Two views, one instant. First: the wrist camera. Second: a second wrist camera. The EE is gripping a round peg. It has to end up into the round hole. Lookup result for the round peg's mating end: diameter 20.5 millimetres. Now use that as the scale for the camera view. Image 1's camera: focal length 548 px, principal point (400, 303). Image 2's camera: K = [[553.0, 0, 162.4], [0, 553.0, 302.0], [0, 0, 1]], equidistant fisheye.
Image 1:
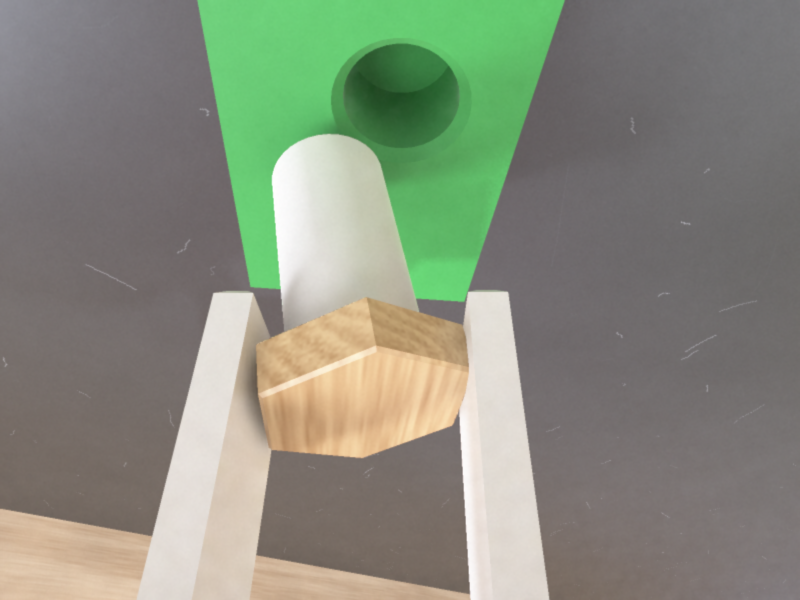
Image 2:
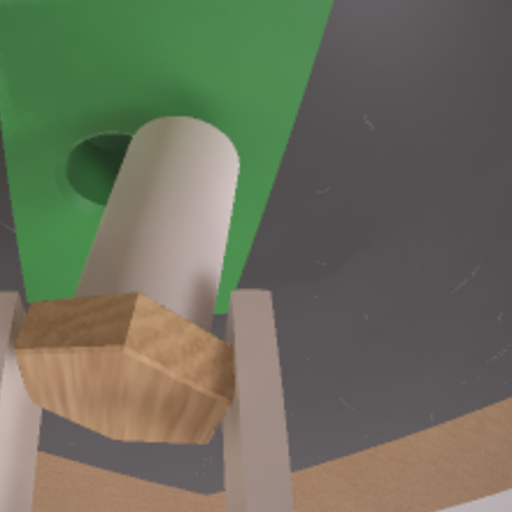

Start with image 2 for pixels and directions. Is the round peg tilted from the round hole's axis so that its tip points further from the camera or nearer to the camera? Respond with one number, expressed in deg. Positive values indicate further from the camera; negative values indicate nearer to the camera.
-0.9
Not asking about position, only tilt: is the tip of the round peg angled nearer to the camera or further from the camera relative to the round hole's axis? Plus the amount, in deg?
Nearer, 0.9 degrees
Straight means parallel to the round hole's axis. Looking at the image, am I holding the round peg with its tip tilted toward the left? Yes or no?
No
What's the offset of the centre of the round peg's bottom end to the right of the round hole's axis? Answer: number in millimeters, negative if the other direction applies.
+14
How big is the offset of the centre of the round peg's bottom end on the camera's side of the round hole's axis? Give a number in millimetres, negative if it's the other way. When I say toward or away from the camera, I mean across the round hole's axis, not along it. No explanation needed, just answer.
+12
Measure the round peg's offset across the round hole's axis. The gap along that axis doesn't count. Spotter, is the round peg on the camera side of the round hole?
Yes
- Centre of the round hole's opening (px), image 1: (401, 106)
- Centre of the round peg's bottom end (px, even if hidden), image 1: (327, 173)
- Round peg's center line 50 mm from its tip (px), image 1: (367, 410)
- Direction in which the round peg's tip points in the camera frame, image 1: [-0.19, -0.79, 0.59]
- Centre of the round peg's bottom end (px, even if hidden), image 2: (185, 153)
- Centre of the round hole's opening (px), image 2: (115, 179)
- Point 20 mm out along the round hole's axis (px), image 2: (108, 254)
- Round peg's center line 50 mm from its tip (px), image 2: (118, 401)
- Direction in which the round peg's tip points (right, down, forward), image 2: [0.20, -0.81, 0.54]
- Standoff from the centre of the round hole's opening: 5 mm
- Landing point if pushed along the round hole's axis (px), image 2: (184, 137)
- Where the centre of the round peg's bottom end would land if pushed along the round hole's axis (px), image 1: (329, 157)
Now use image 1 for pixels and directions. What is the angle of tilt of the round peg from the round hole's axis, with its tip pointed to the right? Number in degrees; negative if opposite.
-11.2
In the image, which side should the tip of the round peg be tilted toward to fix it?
Right
